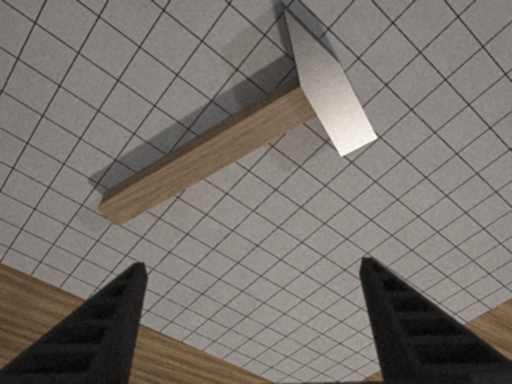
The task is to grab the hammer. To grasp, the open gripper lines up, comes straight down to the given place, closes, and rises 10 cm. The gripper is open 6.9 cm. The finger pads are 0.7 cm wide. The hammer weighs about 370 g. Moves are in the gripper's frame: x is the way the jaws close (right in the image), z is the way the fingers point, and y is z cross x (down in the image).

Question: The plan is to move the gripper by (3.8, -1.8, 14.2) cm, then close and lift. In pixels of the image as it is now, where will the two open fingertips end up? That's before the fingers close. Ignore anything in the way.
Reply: (255, 67) and (372, 65)

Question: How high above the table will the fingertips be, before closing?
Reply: 0.5 cm

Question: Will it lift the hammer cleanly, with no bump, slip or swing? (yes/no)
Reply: yes
